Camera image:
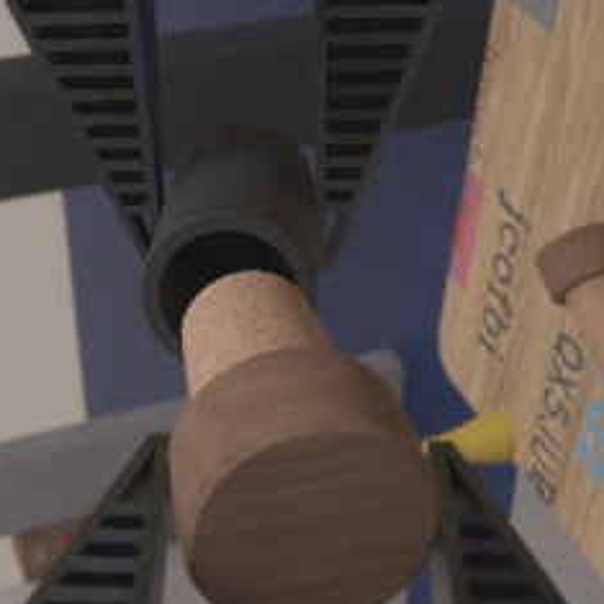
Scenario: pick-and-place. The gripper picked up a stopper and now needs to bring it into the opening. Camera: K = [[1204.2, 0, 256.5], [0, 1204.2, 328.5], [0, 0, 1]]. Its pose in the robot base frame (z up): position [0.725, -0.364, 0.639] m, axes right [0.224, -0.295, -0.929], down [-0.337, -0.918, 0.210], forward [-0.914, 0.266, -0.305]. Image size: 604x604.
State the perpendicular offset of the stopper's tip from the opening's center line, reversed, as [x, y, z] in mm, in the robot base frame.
[-1.0, 0.9, 3.1]

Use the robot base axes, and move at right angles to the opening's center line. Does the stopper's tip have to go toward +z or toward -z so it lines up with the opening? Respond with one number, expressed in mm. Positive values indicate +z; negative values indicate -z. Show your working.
Move to the right ≈ -3.3 mm, along [0.16, -0.40, -0.90]
Move away from the viewer ≈ 0.7 mm, along [-0.71, -0.68, 0.17]
z: -3.3 × -0.9 + 0.7 × 0.17 = 3.1 mm
Answer: 3.1

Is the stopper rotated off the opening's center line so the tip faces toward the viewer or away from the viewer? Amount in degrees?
3° toward

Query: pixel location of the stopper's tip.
(247, 331)

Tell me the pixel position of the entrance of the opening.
(228, 296)

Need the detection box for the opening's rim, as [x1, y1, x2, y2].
[158, 230, 298, 359]

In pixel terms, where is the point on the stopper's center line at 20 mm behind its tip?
(274, 409)

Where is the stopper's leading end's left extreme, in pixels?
(182, 329)

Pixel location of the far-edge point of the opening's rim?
(220, 358)

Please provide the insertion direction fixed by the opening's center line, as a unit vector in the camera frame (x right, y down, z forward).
[0.04, -0.42, 0.91]

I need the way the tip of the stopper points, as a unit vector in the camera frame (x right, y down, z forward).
[-0.16, -0.47, 0.87]

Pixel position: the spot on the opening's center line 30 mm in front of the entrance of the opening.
(214, 393)

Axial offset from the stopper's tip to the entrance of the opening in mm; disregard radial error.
12.4 mm

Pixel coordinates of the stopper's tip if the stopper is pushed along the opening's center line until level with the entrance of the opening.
(251, 295)

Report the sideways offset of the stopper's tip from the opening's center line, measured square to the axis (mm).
3.4
